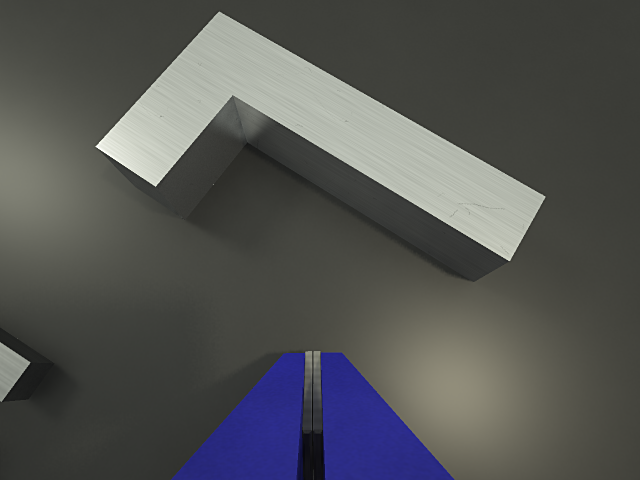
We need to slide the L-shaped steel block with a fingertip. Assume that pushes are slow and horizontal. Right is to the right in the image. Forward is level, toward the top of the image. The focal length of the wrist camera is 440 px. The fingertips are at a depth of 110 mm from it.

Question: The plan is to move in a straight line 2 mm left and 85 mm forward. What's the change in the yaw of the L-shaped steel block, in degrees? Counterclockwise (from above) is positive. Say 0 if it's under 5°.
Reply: 35

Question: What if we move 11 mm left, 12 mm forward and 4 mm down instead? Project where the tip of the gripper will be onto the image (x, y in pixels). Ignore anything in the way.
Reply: [271, 328]

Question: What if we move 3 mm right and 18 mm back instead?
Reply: [325, 458]

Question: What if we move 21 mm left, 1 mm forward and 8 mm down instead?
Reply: [234, 372]

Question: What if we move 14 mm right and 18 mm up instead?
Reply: [379, 378]
